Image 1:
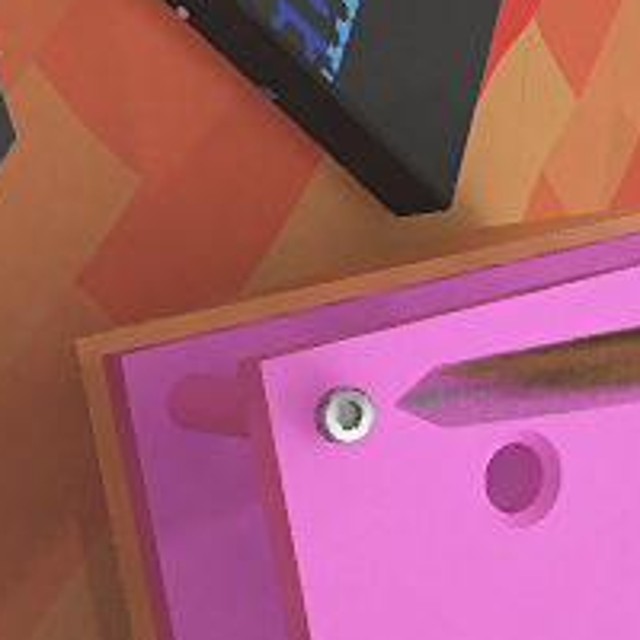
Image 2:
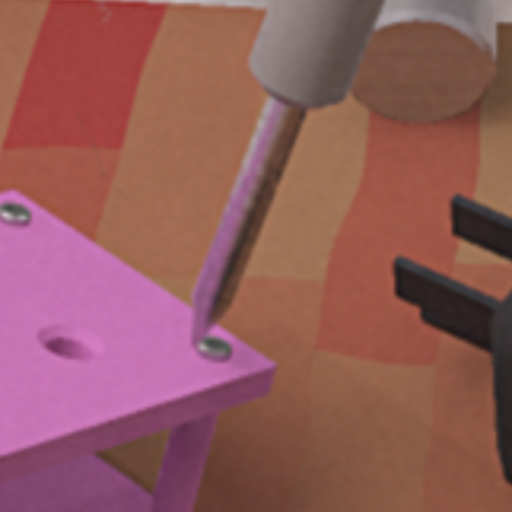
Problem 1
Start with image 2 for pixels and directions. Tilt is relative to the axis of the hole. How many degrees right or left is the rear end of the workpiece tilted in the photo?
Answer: 5° right.

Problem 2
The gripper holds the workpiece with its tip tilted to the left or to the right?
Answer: The tip is tilted to the left.

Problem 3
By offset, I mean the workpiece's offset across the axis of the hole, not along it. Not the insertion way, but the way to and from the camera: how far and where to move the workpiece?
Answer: 2.9 mm closer to the camera

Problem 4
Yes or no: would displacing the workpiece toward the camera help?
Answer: Yes

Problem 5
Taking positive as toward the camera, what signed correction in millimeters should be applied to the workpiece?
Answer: +2.9 mm

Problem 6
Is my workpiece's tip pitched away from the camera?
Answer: Yes.

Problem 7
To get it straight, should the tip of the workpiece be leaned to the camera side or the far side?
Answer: Lean it 5° to the camera side.

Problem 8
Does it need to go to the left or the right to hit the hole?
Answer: left

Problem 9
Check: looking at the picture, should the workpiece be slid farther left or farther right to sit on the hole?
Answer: Farther left

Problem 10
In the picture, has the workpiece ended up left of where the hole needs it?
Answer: No
